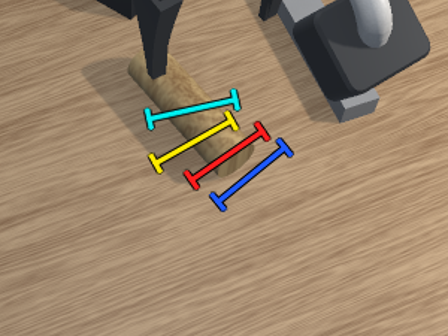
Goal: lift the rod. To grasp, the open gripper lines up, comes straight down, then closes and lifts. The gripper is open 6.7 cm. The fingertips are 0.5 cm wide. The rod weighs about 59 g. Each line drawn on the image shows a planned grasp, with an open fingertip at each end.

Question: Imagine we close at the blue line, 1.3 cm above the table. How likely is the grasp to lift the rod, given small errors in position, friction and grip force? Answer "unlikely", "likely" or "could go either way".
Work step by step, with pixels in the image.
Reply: Open fingertips: [217, 201] and [284, 147]
Way in: clear.
Between the pads: nothing. They close 1.0 cm to the side of it.
Answer: unlikely
